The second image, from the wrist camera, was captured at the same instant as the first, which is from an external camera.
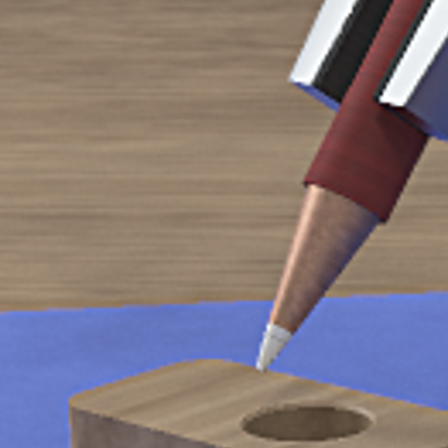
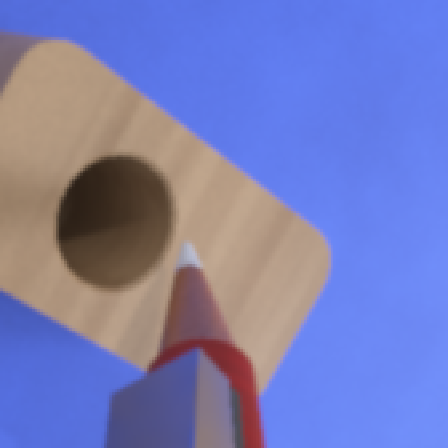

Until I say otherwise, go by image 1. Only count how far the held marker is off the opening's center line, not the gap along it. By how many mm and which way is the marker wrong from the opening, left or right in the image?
6 mm left
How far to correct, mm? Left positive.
-6 mm
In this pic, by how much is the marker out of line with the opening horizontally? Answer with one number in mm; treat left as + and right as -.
+6 mm
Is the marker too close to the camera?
No.
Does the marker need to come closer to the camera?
Yes.
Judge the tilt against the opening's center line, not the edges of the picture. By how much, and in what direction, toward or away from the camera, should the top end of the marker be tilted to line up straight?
20° toward the camera
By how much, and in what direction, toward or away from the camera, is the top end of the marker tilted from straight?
20° away from the camera
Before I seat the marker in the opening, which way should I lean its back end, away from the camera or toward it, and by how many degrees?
Toward the camera, by 20 degrees.
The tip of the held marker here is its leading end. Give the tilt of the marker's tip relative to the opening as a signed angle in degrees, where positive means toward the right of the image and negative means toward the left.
-29°
